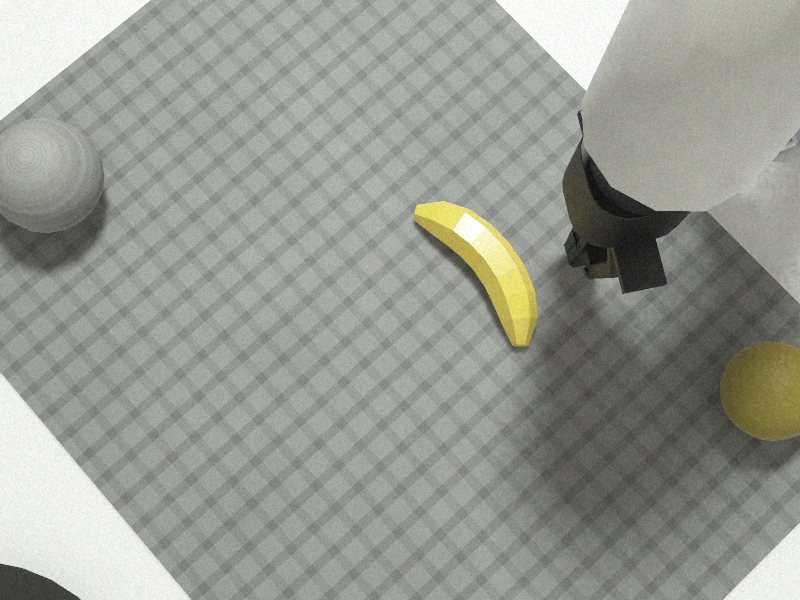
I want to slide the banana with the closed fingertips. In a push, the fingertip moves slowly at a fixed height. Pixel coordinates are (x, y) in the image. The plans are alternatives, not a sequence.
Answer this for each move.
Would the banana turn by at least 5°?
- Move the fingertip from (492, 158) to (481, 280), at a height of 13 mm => Yes.
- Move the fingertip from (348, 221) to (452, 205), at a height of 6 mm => Yes.
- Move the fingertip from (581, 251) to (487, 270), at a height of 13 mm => Yes.
